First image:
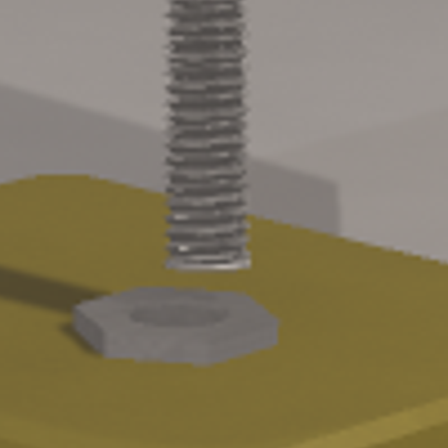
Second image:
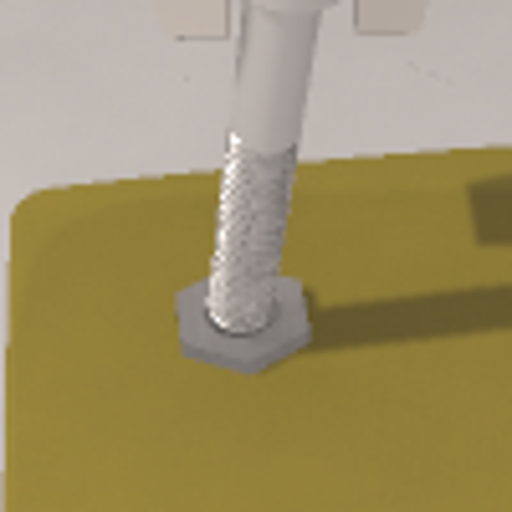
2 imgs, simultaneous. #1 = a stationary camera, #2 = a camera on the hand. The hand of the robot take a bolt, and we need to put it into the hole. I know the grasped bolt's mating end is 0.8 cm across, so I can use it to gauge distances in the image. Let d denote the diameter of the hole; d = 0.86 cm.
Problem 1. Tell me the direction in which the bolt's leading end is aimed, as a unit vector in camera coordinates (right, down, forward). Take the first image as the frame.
[0.00, 0.99, 0.13]
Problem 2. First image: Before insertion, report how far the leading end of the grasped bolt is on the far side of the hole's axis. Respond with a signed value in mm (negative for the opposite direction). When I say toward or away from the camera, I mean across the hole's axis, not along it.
2.3
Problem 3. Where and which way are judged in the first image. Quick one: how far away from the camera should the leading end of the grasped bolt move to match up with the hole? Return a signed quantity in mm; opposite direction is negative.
-2.3
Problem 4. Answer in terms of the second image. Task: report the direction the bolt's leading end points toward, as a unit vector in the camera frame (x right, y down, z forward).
[-0.11, 0.60, 0.79]
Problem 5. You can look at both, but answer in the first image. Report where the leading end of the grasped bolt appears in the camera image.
[207, 267]
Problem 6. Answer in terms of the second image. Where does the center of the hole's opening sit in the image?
[241, 311]
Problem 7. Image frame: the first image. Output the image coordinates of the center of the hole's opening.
[176, 312]
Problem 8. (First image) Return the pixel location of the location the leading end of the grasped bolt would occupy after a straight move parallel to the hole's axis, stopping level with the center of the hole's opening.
[206, 306]
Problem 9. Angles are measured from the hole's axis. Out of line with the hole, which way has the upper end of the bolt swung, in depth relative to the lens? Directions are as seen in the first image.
Away from the lens
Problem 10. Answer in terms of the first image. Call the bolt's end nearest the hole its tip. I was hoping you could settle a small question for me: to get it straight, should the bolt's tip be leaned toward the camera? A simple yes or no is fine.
No
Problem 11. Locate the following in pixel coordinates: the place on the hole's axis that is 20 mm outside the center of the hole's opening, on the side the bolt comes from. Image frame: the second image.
[234, 183]
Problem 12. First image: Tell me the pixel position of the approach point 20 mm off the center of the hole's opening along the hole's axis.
[180, 91]
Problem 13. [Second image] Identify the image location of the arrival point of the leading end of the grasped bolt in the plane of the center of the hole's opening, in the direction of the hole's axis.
[241, 330]
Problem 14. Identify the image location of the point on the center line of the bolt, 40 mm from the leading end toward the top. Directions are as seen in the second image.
[276, 46]
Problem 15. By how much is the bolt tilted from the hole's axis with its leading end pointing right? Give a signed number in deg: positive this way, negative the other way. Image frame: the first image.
1
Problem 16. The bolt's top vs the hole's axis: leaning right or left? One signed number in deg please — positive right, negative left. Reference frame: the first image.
-1
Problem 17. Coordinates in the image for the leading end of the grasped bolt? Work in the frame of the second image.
[239, 309]
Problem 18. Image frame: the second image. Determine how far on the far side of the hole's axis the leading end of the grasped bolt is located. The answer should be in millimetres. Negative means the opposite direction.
-3.5
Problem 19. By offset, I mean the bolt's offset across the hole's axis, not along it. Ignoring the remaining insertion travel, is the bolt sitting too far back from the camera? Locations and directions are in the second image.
No.
